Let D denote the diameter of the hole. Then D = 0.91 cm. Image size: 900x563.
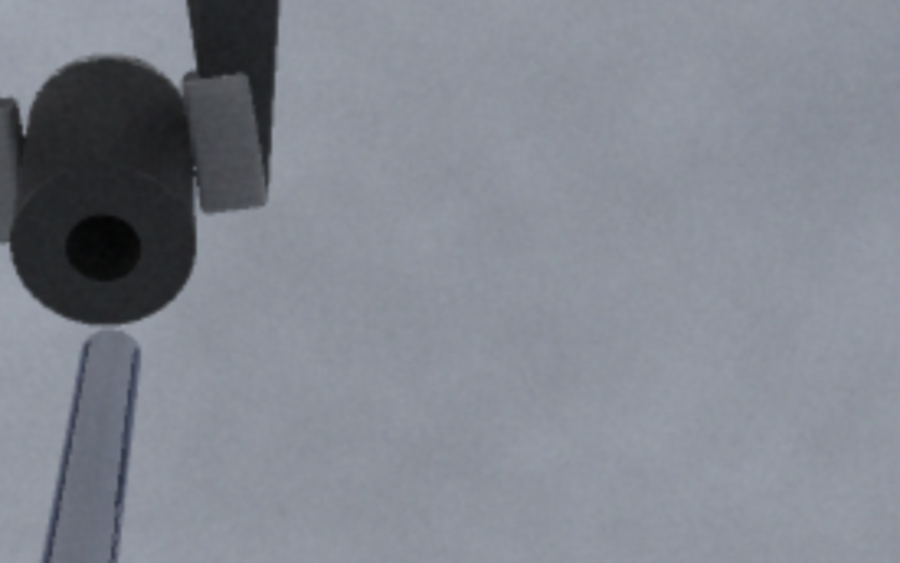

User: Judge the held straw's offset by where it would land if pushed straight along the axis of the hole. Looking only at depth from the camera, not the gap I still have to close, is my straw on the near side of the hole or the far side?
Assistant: It's on the near side.
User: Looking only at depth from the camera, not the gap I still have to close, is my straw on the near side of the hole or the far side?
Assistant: It's on the near side.
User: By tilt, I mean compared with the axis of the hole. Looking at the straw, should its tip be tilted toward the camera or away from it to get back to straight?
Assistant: toward
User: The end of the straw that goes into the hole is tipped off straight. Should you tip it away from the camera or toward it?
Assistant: toward
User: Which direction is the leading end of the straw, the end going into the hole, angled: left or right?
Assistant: right
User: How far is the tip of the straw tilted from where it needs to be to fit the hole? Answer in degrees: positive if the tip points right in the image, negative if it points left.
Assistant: +3°
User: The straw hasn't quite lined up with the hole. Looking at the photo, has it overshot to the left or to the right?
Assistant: It has overshot to the right.
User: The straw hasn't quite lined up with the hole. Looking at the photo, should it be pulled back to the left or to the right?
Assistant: It should be pulled back to the left.
